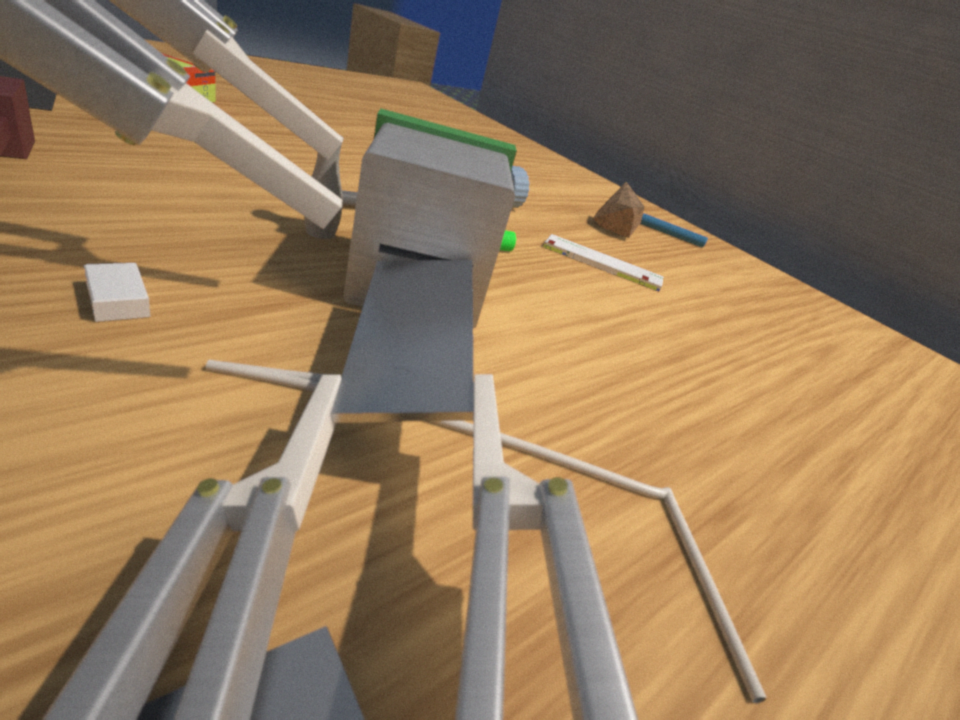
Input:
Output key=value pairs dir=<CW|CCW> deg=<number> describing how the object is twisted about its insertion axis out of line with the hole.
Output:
dir=CCW deg=15

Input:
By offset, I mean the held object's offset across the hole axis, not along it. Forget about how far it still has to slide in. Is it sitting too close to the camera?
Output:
No

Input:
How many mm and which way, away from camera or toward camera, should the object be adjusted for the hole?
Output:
2 mm toward the camera.

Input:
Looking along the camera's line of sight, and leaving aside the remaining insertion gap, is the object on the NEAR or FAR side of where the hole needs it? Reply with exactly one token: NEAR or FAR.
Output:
FAR

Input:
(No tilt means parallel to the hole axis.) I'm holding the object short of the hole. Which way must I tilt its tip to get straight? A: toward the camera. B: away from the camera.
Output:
B

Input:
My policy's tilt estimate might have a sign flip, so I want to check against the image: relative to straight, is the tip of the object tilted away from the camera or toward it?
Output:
The tip is tilted toward the camera.
